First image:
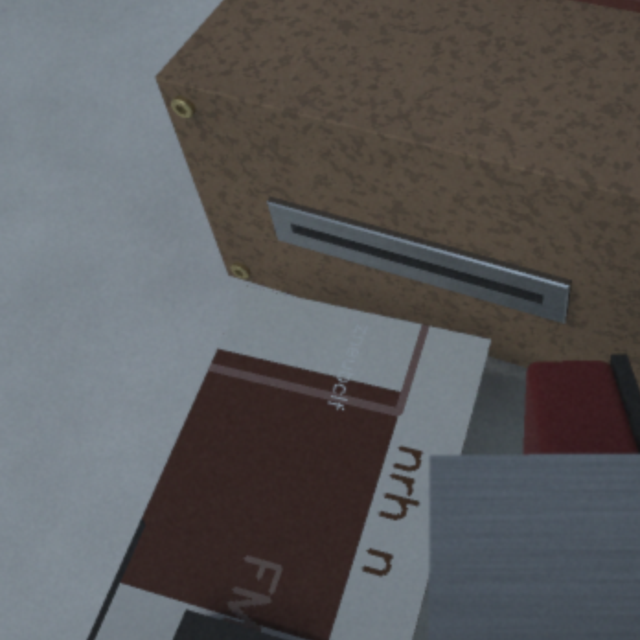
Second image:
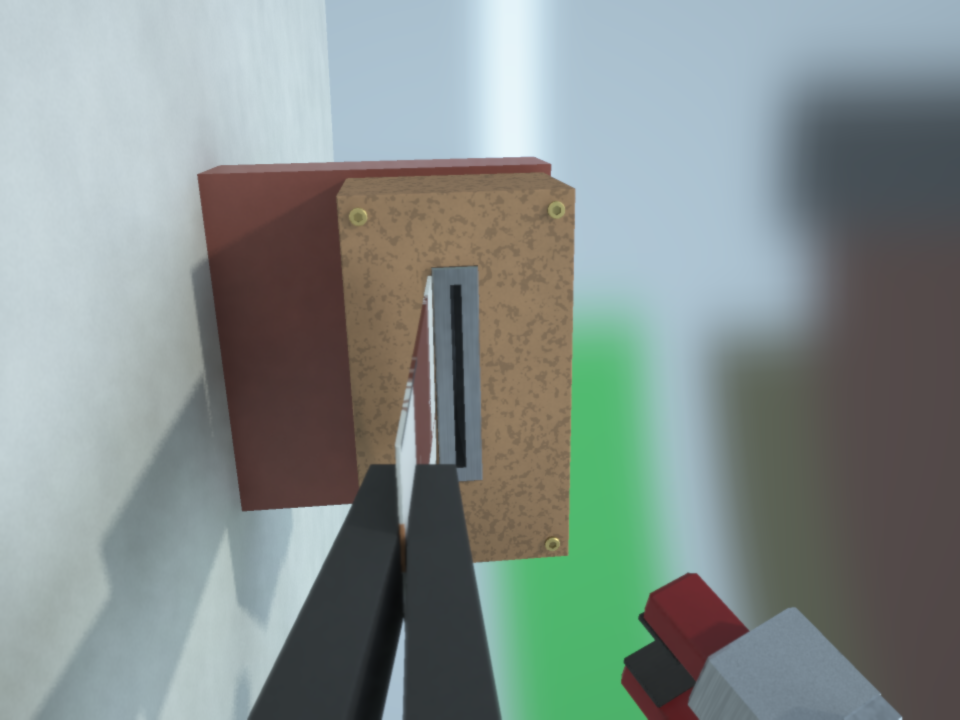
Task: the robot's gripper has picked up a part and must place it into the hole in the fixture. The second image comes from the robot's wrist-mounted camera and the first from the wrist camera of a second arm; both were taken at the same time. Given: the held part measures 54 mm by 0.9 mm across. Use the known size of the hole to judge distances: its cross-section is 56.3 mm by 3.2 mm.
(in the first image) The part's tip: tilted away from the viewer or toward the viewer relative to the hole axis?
toward
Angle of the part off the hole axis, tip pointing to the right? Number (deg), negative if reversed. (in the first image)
-7.4
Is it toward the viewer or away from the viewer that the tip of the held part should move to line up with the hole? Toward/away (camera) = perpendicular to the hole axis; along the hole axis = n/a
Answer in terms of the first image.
toward
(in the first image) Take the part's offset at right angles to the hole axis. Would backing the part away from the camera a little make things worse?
Yes
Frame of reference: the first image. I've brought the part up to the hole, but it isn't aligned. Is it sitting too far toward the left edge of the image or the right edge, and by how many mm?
The left edge, 3.9 mm
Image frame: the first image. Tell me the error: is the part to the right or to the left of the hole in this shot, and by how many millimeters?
To the left, 3.9 millimeters
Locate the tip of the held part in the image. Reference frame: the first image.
[364, 312]
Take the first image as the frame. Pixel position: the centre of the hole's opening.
[411, 262]
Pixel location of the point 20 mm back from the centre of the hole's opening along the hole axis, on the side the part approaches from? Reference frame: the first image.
[372, 339]
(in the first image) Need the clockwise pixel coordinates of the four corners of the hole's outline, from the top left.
[289, 222], [543, 295], [542, 304], [292, 232]
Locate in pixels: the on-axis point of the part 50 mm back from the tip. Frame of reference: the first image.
[278, 554]
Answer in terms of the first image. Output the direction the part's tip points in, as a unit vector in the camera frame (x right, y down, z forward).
[0.27, -0.80, 0.54]
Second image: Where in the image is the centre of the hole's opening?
[458, 379]
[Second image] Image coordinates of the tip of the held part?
[432, 370]
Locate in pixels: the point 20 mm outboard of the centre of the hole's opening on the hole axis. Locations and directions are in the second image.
[464, 405]
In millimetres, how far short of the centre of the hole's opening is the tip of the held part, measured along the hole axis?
10.1 mm
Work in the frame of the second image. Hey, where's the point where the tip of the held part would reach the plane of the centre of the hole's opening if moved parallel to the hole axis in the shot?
[430, 358]
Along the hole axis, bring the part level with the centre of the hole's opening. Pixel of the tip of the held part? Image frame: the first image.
[384, 275]
